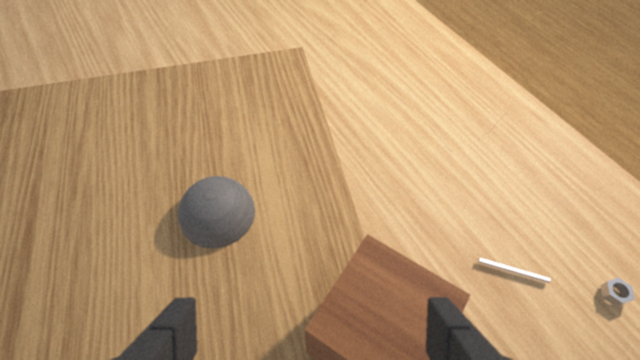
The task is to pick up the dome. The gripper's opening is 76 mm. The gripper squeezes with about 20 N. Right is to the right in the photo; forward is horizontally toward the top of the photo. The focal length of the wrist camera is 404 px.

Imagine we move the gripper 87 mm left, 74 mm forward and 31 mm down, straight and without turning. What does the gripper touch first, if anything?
Nothing

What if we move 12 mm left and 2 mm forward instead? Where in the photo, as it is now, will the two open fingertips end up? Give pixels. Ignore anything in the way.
(161, 318) and (388, 318)

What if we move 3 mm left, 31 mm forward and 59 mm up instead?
(149, 138) and (453, 140)

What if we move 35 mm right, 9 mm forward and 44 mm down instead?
(304, 329) and (477, 329)

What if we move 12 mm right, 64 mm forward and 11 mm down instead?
(254, 181) and (426, 181)

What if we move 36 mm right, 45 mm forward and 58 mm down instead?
(309, 262) and (456, 262)

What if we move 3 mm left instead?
(188, 325) and (417, 324)

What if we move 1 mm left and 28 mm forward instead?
(205, 247) and (411, 248)
